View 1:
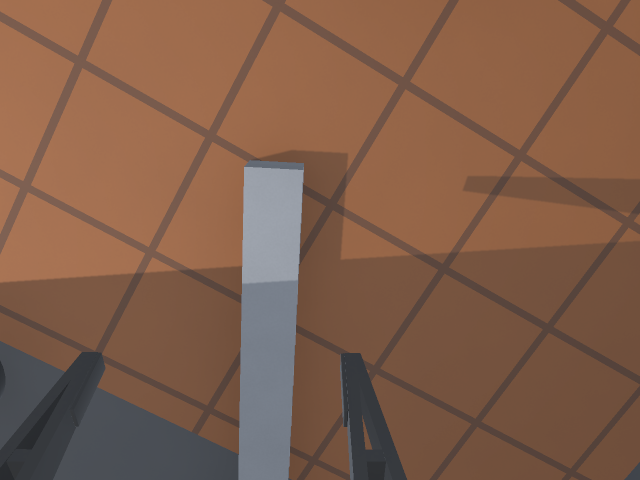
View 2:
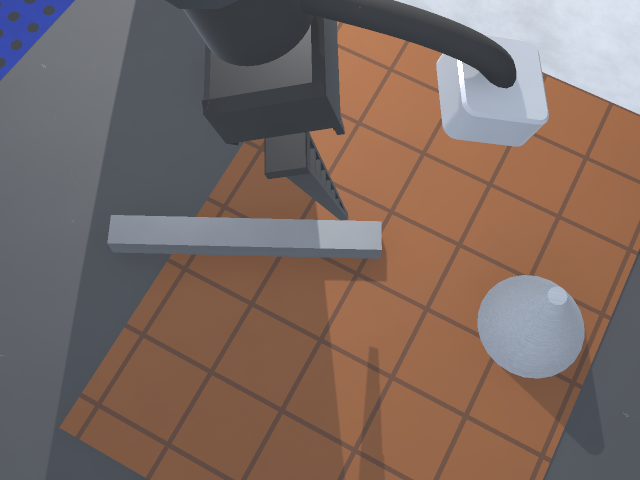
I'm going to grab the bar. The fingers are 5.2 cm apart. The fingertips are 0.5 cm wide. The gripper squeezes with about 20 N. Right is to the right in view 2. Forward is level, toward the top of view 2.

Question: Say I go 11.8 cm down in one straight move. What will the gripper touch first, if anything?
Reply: The table
